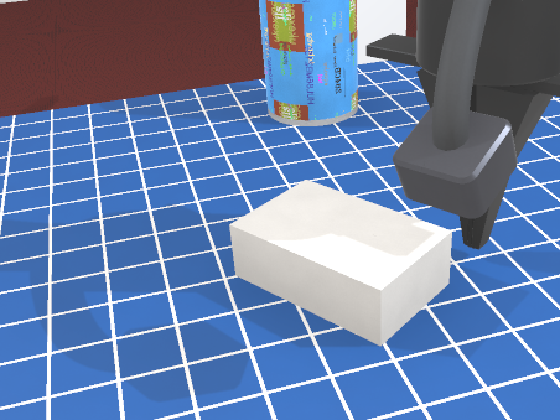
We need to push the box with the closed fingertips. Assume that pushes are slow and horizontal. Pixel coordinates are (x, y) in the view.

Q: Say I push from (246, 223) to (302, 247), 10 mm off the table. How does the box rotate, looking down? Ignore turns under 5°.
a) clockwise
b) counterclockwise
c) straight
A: c
